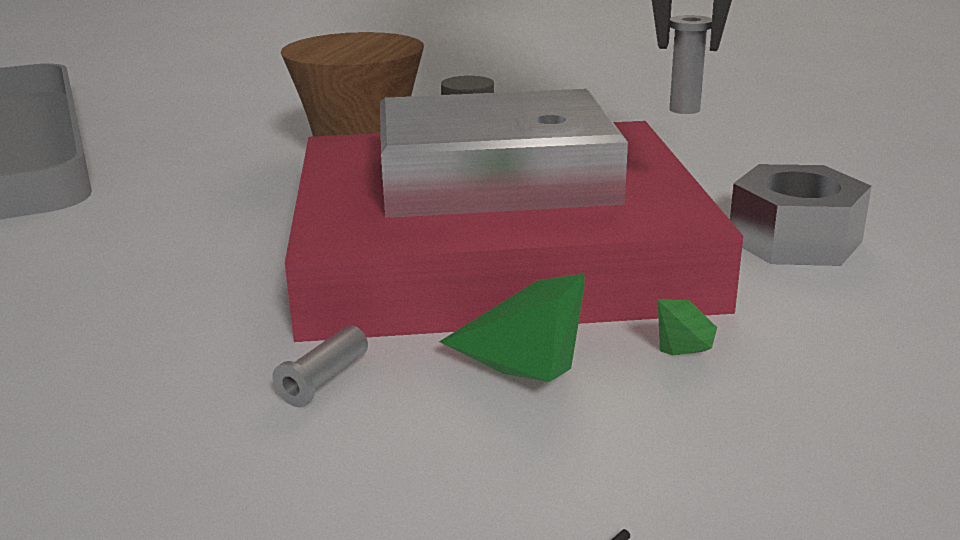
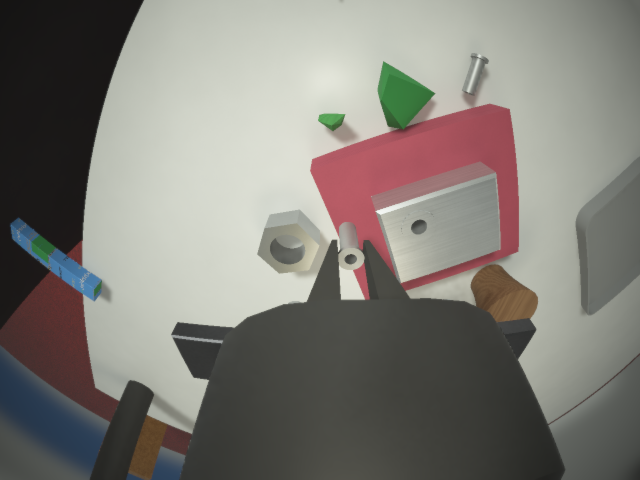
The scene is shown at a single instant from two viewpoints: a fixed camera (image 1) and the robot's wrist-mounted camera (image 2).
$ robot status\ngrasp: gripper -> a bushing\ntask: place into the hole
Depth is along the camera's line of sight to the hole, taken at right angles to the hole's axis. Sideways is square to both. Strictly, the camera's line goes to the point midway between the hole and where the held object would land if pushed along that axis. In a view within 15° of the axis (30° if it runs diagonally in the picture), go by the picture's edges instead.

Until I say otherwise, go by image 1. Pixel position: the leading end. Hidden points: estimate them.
[684, 109]
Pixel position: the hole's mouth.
[550, 119]
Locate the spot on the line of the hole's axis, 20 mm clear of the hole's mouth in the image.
[551, 54]
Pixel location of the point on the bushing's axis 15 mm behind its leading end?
[688, 58]
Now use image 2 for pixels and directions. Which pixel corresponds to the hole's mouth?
[419, 227]
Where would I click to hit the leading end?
[347, 229]
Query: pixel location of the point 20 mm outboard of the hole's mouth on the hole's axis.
[429, 247]
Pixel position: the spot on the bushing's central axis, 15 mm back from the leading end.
[349, 245]
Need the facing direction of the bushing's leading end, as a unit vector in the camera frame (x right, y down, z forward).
[0.03, -0.54, 0.84]
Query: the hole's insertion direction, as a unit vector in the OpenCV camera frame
[0.03, -0.54, 0.84]
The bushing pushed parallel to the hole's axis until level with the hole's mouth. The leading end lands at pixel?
[346, 223]
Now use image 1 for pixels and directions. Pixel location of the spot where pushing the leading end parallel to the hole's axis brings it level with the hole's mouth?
[683, 129]
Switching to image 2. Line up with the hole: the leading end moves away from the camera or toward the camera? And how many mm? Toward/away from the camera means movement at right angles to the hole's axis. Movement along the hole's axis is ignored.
16.8 mm away
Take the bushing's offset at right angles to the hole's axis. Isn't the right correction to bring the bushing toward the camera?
No
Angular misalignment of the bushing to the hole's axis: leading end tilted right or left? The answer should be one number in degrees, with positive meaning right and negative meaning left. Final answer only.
0.0
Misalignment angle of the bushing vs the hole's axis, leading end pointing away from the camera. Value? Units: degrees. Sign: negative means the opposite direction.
0.0
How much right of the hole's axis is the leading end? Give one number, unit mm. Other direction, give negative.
-36.7
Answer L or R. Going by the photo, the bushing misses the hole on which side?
L
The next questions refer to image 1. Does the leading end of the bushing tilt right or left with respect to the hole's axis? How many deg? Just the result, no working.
0.0 degrees
